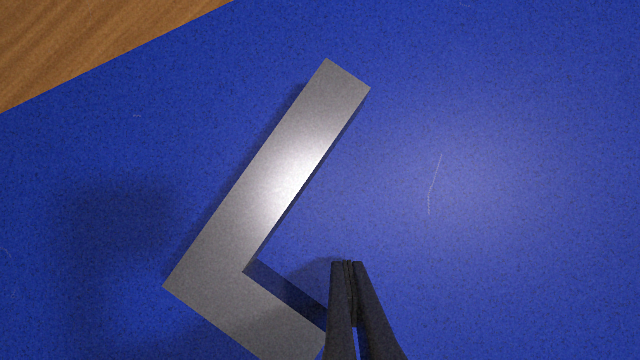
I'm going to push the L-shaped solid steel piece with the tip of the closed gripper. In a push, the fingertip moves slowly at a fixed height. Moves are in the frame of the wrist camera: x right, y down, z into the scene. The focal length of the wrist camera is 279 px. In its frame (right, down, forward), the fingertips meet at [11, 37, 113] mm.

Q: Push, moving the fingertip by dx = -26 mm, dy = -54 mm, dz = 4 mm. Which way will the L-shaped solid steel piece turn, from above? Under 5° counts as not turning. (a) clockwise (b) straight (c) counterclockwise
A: c

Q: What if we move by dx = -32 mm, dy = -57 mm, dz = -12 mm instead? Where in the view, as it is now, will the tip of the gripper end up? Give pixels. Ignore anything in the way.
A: [261, 124]

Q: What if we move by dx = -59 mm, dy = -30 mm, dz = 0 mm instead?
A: [199, 199]

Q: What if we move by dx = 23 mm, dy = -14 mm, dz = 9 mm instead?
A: [398, 234]
